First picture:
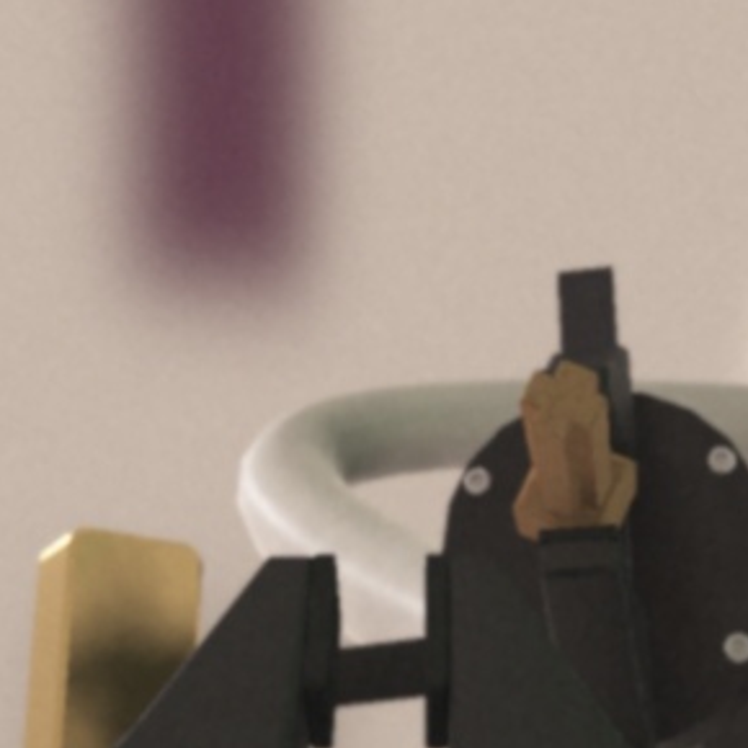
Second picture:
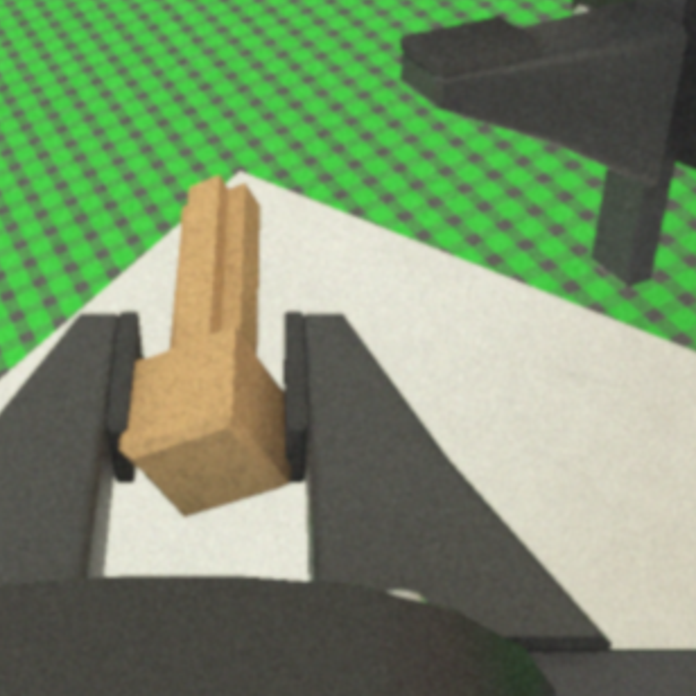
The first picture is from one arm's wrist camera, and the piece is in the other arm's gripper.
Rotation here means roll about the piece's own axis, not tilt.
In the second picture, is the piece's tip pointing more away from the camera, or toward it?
Away
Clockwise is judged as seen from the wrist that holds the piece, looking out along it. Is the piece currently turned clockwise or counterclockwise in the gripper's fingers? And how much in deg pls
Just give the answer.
27° counterclockwise
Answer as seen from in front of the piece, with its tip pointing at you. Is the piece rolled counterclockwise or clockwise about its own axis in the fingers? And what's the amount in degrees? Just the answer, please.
27° clockwise
